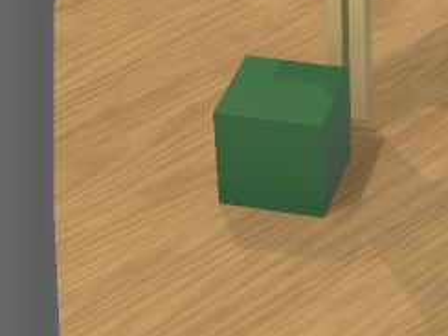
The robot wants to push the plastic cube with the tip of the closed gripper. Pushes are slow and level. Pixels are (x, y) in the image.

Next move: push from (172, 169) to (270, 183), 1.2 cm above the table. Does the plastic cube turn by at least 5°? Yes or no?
Yes
